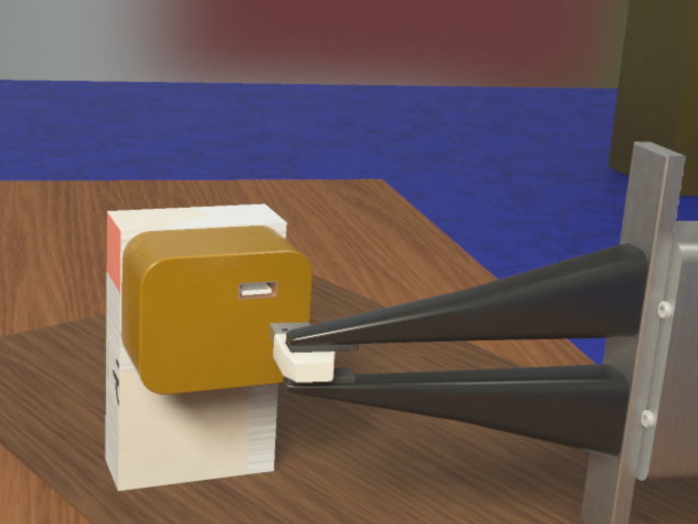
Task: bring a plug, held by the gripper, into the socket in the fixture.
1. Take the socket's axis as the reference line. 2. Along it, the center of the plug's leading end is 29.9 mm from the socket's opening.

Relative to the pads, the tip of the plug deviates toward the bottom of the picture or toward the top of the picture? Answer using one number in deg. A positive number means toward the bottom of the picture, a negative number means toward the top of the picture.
0

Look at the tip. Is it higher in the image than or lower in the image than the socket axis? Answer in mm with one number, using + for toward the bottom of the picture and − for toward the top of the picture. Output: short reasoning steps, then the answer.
Tip at [288, 329], socket at [257, 290]
Gap along the axis ≈ 29.9 mm
Pushed straight in, it lands at [257, 295]
Its miss has a component of 5.2 px toward the bottom of the picture
Scale that way ≈ 2.92 px/mm
Offset = 5.2 / 2.92 = 1.8 mm
=> 1.8

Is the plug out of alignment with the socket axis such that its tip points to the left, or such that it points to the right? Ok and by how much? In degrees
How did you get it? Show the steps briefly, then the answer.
Tip at [288, 329]
30 mm back along its center line: [313, 369]
If it were straight, that would be at [325, 369]
The difference has a component of 12.2 px to the left
At about 3.45 px/mm, that's 12.2 / 3.45 = 3.5 mm
Its tail end leans asin(3.5 / 30) = 7° that way, so its tip points to the right
=> right, 7°

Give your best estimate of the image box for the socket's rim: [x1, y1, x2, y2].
[239, 282, 276, 298]

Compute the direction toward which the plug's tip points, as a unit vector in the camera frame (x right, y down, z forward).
[-0.22, -0.27, 0.94]

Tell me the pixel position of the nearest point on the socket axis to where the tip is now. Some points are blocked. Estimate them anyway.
[288, 324]
